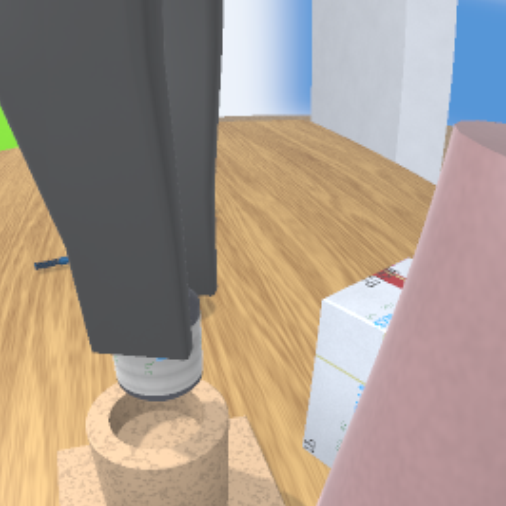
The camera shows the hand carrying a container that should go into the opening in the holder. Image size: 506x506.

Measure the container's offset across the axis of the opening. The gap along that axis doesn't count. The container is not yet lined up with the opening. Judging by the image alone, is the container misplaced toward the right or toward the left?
Toward the right
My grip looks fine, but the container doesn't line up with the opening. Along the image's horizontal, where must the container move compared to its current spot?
To the left of it.
